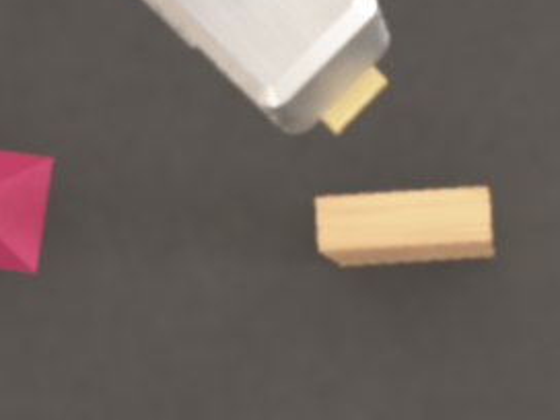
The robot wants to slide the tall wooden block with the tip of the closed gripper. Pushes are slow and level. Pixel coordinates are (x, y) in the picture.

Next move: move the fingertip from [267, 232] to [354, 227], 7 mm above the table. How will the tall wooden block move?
It slides along with almost no turn.
